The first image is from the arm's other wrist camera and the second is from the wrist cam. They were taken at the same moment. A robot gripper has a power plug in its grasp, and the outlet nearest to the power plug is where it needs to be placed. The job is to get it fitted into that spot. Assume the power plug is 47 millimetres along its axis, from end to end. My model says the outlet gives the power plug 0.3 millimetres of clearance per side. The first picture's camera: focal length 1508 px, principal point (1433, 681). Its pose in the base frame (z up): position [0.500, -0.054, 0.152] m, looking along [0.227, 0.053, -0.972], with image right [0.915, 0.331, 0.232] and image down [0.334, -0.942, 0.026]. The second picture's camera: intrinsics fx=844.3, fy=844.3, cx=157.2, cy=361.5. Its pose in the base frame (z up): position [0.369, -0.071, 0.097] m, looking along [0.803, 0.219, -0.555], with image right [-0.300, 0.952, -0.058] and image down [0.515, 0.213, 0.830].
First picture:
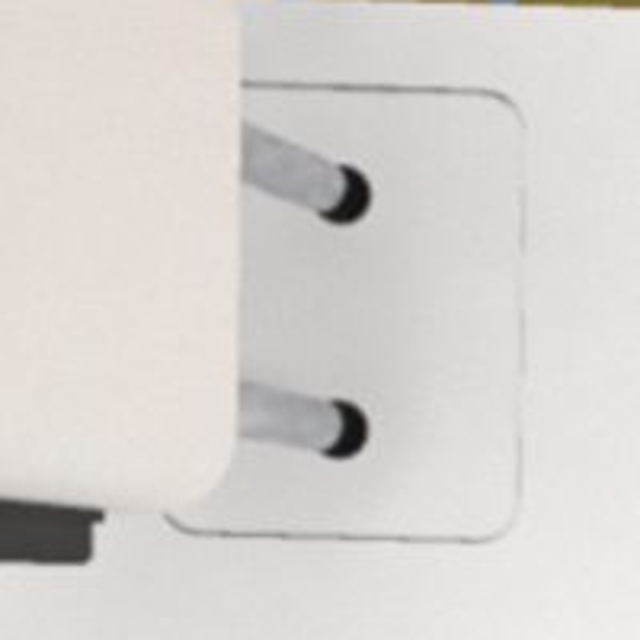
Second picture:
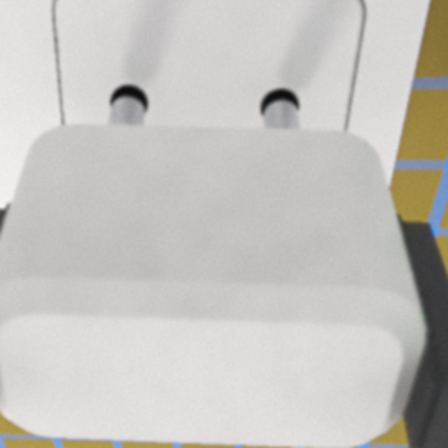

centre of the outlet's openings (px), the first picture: (340, 312)
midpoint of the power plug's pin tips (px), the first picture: (319, 305)
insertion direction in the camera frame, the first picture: [-0.02, -0.02, 1.00]
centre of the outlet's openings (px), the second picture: (204, 104)
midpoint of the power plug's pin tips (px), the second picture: (204, 113)
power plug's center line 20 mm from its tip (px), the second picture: (201, 203)
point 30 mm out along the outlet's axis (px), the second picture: (198, 245)
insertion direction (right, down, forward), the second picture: [0.06, -0.69, 0.72]
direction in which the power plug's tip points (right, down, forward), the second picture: [0.05, -0.69, 0.72]
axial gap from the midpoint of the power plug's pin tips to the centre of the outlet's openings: 2.4 mm
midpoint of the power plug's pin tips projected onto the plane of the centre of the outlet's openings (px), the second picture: (204, 104)
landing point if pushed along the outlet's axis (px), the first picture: (340, 312)

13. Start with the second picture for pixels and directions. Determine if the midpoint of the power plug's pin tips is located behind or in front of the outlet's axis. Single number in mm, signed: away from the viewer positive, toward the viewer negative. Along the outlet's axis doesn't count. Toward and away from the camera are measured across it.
0.0

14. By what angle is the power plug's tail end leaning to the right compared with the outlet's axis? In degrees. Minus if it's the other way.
0
